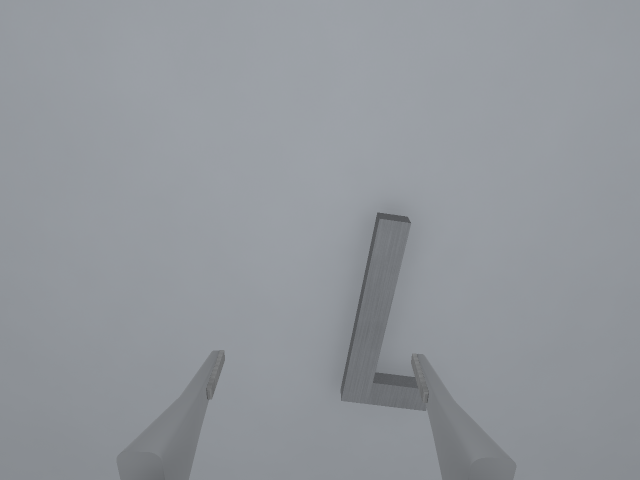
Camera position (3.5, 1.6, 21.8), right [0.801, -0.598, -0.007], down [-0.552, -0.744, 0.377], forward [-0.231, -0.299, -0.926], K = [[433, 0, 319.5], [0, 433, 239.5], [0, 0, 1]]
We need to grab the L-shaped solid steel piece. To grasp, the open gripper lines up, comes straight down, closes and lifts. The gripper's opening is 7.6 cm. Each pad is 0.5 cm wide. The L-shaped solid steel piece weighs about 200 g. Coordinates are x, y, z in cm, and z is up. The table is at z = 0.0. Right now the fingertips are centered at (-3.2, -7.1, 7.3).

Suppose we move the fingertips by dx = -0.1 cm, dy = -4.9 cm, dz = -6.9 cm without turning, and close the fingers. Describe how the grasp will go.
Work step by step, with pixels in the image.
Open fingertips: (302, 337) and (431, 339)
Their height above the table: 0.3 cm
Way in: clear.
The fingers overlap it by 0.7 cm from their tips.
Width at the pads: 1.6 cm
Once gripped, the pads press on it about 5° from head-on.
Weight: about 200 g
Center of mass: (378, 334), 0.8 cm horizontally from the middle of where it's gripped
The pads can hold that.
Answer: It's held firmly, and lifts cleanly.
